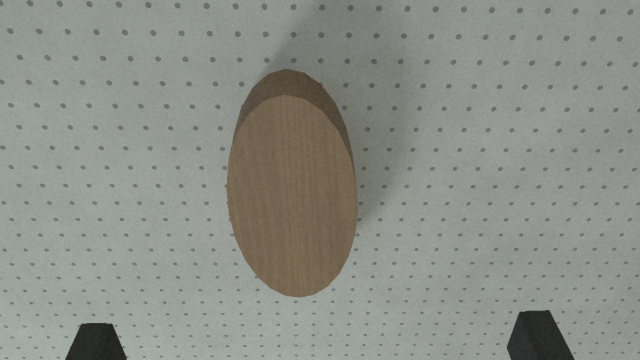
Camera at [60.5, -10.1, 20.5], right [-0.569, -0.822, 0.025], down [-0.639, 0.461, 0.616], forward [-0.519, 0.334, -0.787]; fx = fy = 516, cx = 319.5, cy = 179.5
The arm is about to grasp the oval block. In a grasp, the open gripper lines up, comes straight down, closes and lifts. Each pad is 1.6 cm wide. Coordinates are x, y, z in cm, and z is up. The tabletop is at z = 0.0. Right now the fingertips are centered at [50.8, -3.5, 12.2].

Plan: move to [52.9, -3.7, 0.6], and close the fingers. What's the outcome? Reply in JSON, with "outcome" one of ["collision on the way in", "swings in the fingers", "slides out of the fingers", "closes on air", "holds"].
{"outcome": "slides out of the fingers"}

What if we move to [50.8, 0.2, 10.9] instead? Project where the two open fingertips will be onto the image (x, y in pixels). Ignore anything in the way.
[48, 346] and [384, 336]
